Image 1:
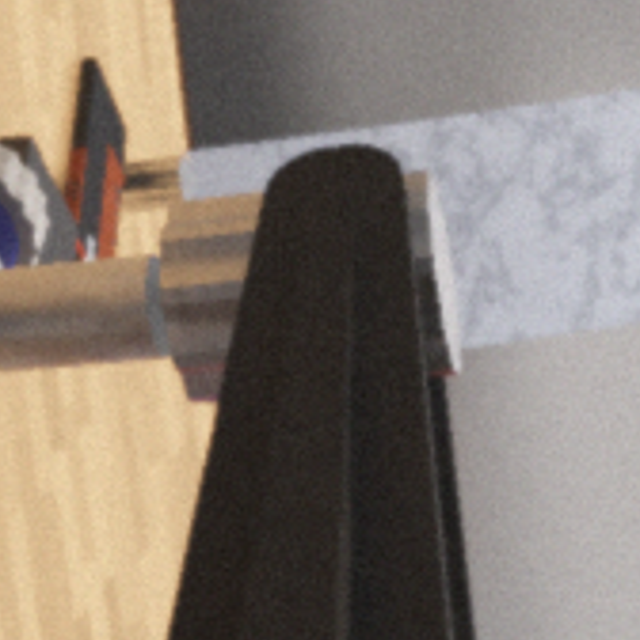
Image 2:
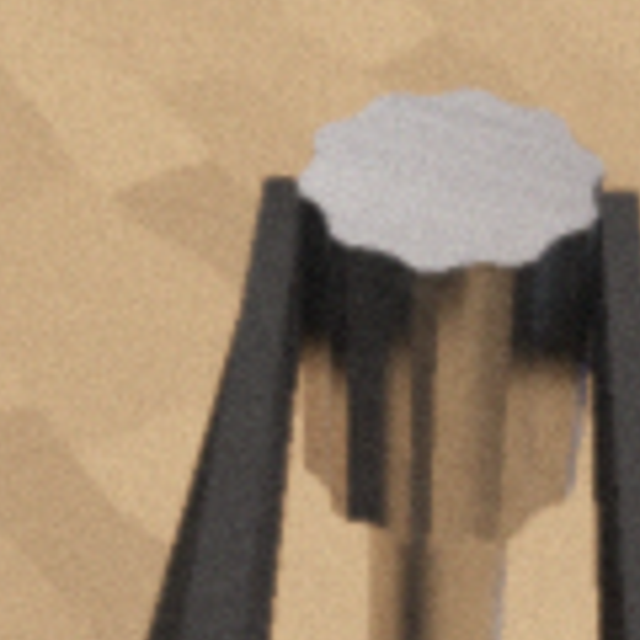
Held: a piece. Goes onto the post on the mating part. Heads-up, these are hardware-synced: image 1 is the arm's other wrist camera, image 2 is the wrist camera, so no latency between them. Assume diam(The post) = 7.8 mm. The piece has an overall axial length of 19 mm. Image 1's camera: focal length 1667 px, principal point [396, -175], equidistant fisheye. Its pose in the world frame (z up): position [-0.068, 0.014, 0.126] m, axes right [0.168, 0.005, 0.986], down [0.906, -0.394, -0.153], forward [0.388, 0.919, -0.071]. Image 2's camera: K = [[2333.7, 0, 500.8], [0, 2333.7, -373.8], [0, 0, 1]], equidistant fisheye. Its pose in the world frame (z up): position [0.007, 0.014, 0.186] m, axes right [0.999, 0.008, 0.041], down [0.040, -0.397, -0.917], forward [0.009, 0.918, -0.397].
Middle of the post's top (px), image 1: [160, 306]
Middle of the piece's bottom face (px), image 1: [186, 304]
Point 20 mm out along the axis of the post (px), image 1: [432, 274]
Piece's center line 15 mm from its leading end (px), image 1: [390, 280]
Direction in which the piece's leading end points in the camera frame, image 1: [-0.99, 0.15, 0.07]
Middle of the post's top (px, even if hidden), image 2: [440, 475]
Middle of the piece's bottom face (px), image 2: [442, 449]
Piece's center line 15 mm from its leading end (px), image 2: [450, 236]
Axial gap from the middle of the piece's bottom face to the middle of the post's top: 0.20 cm
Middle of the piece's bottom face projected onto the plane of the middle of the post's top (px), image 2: [441, 475]
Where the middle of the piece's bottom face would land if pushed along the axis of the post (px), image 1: [160, 306]
